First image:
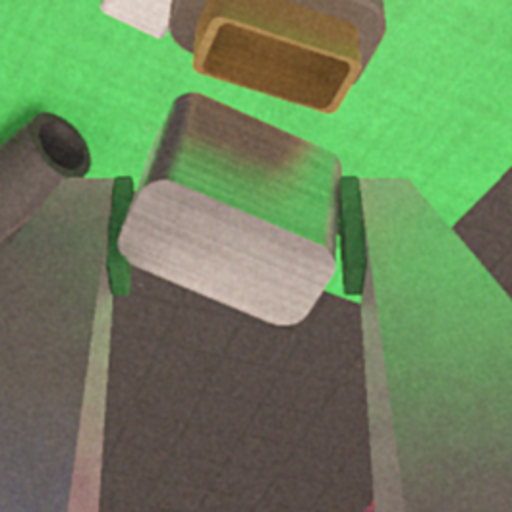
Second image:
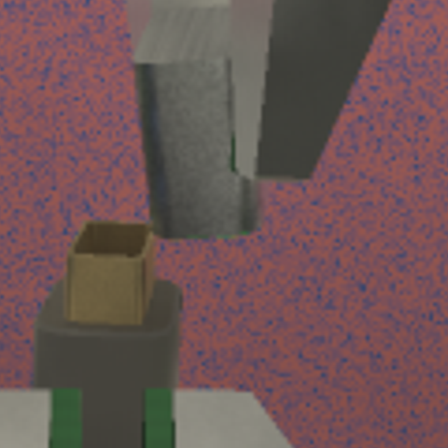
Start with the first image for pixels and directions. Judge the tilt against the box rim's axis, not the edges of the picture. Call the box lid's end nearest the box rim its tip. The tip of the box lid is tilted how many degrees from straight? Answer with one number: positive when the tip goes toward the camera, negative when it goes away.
-10°
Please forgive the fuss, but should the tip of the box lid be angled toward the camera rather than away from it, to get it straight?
Yes
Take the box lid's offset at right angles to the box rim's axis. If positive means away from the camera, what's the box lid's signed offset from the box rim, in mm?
+12.0 mm
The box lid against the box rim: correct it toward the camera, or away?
toward the camera
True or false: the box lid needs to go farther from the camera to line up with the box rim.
False
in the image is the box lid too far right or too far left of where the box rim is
too far left
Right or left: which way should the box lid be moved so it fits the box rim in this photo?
right
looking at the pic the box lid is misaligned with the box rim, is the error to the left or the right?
to the left
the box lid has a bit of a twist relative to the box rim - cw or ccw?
cw
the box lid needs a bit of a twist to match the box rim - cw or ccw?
ccw
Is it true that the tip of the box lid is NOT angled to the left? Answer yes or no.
yes
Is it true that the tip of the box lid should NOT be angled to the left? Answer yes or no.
no
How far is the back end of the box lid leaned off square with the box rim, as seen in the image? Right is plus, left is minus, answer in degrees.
-5°
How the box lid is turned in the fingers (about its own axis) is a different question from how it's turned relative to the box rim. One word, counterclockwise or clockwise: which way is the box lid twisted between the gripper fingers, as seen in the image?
clockwise
